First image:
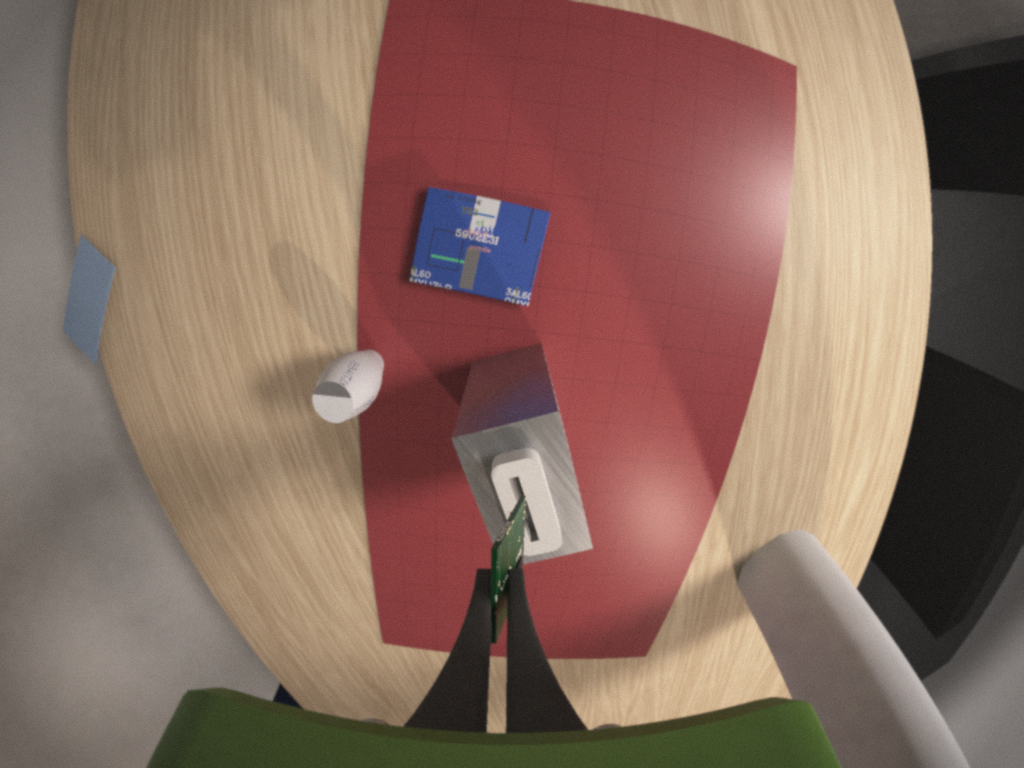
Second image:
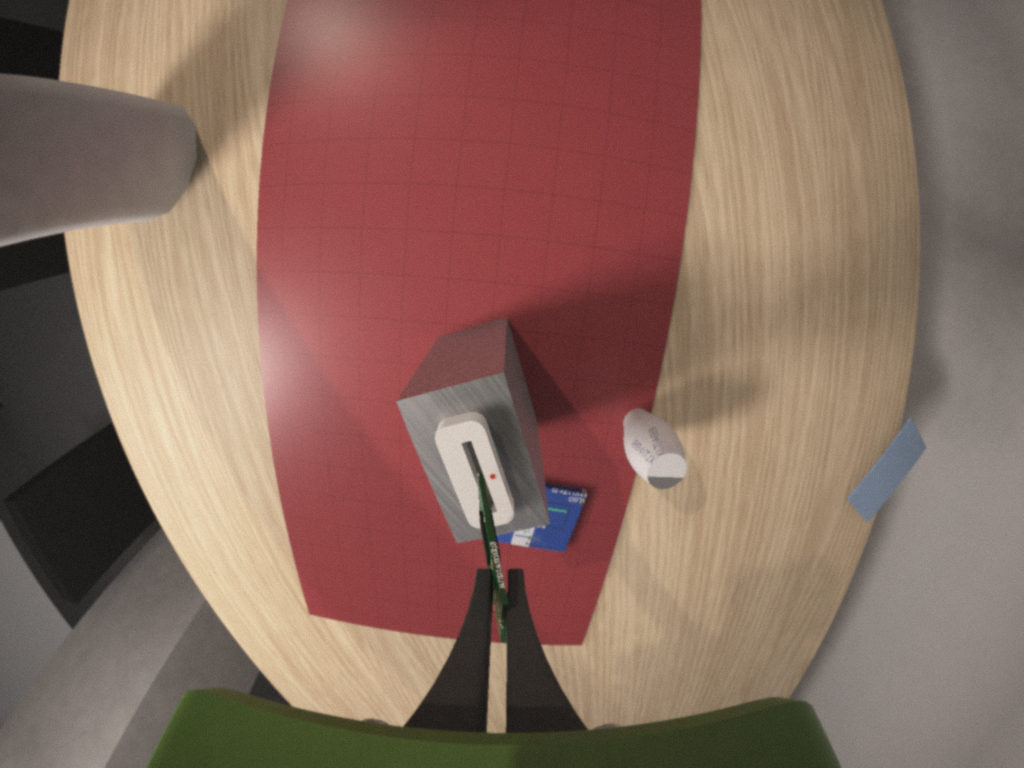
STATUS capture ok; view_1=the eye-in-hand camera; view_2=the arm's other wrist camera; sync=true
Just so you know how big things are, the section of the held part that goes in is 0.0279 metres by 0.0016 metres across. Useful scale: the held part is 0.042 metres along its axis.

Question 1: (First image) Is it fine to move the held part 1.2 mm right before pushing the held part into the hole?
Not yet. Swing the held part's back end 10° right and 18° away from the camera, pivoting on its leading end. Roll it 16° counterclockwise, as seen from its back end. Then make that move, and push it straight in.
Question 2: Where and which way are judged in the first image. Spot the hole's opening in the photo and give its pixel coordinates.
(524, 511)
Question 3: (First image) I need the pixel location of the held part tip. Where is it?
(522, 535)
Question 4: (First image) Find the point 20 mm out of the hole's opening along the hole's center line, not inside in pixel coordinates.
(526, 548)
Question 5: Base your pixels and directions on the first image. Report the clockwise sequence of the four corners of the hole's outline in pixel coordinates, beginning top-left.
(508, 478), (518, 476), (539, 540), (530, 542)
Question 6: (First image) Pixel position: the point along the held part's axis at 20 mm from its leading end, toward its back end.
(510, 561)
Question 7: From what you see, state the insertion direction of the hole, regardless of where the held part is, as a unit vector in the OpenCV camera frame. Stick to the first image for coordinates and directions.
[0.00, -0.34, 0.94]
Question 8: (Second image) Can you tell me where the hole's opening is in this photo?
(480, 479)
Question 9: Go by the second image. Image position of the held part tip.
(481, 501)
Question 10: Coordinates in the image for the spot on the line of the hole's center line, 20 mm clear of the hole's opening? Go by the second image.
(475, 514)
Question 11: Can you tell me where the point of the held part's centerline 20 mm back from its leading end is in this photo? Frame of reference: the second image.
(491, 555)
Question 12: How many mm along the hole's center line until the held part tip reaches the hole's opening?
13.2 mm
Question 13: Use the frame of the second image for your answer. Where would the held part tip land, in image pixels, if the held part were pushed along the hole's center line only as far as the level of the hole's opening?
(483, 479)
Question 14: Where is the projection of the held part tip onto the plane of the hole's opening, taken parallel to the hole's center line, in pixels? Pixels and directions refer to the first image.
(521, 511)
